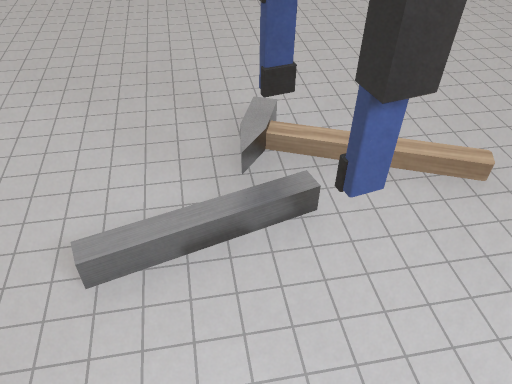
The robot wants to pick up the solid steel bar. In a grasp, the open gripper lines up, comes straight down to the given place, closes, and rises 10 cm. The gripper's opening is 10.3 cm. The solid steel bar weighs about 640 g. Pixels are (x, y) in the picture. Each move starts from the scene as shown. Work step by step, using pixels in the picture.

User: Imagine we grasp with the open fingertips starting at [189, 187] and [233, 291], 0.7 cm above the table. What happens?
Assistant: Way in: clear.
The fingers overlap it by 1.7 cm from their tips.
Width at the pads: 2.0 cm
Once gripped, the pads press on it head-on.
Weight: about 640 g
Center of mass: [206, 224], 0.0 cm horizontally from the middle of where it's gripped
The pads can hold that.
Answer: It's held firmly, and lifts cleanly.

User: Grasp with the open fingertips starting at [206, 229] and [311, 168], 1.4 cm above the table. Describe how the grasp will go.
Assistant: Way in: a finger hits the solid steel bar at [207, 222].
Answer: A finger hits the solid steel bar on the way in.

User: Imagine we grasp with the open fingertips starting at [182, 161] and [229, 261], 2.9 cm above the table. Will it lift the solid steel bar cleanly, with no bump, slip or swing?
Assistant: Way in: clear.
Between the pads: nothing. They close 0.4 cm short of it.
Answer: No

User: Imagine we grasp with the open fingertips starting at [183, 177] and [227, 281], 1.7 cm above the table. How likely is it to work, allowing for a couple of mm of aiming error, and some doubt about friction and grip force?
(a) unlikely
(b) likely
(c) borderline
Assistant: Way in: clear.
The fingers overlap it by 0.8 cm from their tips.
Width at the pads: 2.0 cm
Once gripped, the pads press on it head-on.
Weight: about 640 g
Center of mass: [206, 224], 0.3 cm horizontally from the middle of where it's gripped
The pads can hold that.
Answer: b

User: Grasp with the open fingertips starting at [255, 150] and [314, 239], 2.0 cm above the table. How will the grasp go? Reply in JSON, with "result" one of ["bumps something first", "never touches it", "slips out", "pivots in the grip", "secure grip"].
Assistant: Way in: a finger hits the hammer at [241, 146].
Answer: {"result": "bumps something first"}

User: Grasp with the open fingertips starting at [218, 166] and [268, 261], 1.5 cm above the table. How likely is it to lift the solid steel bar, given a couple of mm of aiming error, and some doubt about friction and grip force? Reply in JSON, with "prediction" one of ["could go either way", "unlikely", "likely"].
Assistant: Way in: clear.
The fingers overlap it by 1.0 cm from their tips.
Width at the pads: 2.1 cm
Once gripped, the pads press on it head-on.
Weight: about 640 g
Center of mass: [206, 224], 2.7 cm horizontally from the middle of where it's gripped
The pads can hold that.
Answer: {"prediction": "likely"}

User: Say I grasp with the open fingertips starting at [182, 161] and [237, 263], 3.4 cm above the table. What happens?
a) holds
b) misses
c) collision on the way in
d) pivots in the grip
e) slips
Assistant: Way in: clear.
Between the pads: nothing. They close 0.9 cm short of it.
Answer: b
